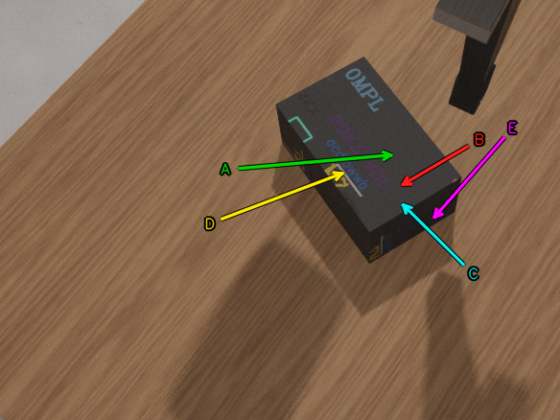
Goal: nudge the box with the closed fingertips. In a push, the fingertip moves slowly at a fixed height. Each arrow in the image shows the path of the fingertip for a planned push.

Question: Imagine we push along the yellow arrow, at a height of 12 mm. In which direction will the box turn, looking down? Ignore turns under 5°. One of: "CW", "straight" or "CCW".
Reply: straight
